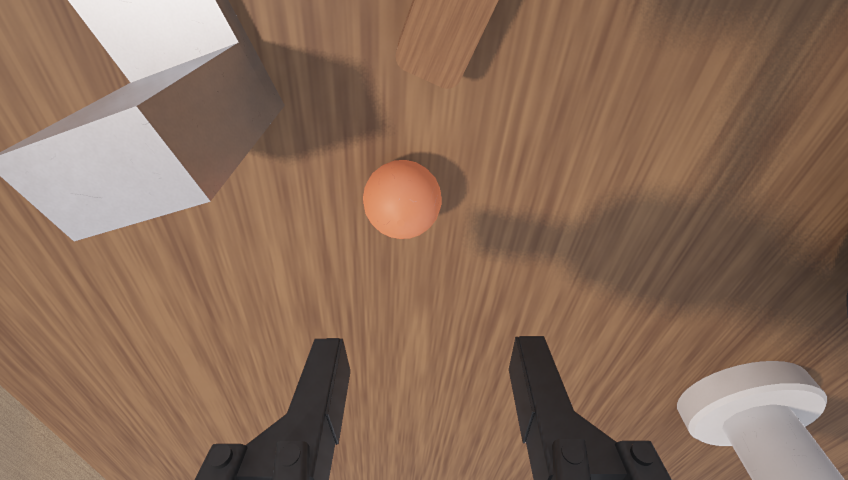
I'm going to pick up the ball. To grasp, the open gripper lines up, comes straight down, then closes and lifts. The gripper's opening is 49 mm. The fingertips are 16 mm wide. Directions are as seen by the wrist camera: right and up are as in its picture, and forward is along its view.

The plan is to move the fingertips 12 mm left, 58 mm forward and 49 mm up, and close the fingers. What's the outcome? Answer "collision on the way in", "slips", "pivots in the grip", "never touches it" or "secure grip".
secure grip

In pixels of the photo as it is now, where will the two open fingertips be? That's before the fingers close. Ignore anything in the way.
(346, 208) and (455, 206)

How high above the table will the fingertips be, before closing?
13 mm
